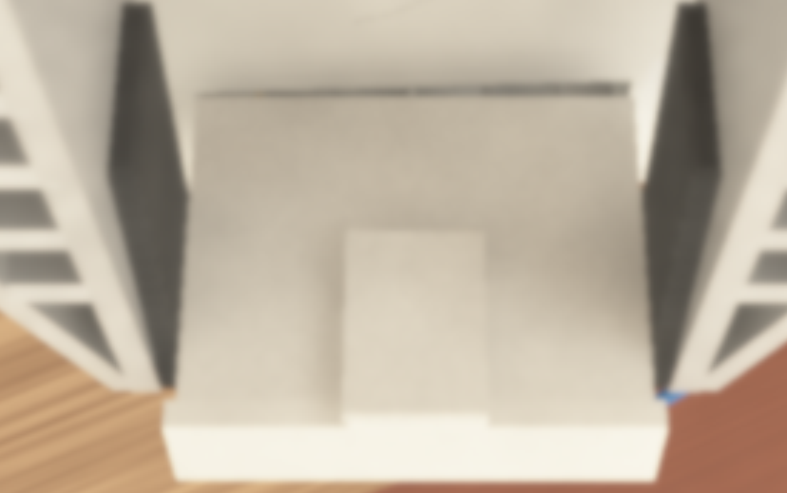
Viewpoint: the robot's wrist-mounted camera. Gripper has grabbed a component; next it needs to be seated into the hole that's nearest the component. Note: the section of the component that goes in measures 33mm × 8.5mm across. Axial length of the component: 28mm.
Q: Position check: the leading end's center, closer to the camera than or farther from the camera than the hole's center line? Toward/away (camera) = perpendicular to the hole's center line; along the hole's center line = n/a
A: closer
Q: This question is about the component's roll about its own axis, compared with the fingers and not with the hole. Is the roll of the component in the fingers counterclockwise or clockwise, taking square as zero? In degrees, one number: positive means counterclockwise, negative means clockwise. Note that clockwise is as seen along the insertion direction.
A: 0
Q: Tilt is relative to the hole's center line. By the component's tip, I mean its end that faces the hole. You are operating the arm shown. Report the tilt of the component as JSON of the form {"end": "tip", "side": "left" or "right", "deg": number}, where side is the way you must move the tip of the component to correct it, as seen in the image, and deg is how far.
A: {"end": "tip", "side": "left", "deg": 3}
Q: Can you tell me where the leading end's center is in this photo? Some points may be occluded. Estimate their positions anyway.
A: (415, 125)
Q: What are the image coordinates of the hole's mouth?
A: (413, 120)
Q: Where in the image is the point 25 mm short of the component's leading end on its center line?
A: (415, 420)
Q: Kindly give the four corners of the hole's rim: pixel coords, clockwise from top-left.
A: (194, 94), (632, 80), (619, 144), (202, 158)
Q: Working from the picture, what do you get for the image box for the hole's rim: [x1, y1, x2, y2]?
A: [194, 80, 632, 158]
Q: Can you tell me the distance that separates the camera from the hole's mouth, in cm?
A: 15.7 cm
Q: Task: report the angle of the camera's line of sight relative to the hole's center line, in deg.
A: 57 degrees
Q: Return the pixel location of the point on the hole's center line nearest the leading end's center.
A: (414, 140)
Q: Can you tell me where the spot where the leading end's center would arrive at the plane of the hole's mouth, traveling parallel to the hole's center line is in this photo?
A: (414, 104)
